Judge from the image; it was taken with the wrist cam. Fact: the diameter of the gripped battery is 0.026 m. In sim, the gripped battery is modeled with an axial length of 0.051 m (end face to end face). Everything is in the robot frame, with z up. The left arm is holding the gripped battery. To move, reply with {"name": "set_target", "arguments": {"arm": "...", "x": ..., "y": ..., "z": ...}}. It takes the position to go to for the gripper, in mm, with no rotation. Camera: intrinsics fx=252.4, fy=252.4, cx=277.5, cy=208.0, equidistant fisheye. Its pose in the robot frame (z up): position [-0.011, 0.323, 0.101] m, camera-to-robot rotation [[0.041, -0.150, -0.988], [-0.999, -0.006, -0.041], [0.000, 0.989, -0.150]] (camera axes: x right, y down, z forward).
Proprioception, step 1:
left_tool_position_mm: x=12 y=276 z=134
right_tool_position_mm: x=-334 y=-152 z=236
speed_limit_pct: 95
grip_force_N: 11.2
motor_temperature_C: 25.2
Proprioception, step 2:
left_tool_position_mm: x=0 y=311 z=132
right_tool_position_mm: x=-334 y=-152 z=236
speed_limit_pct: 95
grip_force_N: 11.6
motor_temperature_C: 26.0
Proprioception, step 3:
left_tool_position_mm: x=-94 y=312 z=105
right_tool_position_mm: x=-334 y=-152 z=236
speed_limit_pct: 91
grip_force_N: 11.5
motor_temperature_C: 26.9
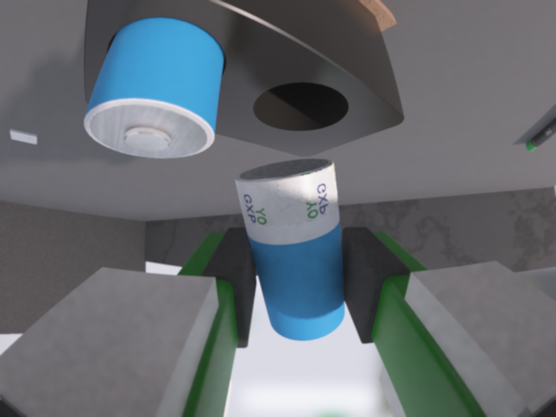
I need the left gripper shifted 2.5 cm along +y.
{"name": "set_target", "arguments": {"arm": "left", "x": -94, "y": 337, "z": 105}}
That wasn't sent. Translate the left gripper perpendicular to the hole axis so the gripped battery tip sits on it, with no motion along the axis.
{"name": "set_target", "arguments": {"arm": "left", "x": -94, "y": 307, "z": 105}}
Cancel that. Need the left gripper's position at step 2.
x=0 y=311 z=132
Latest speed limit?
91%
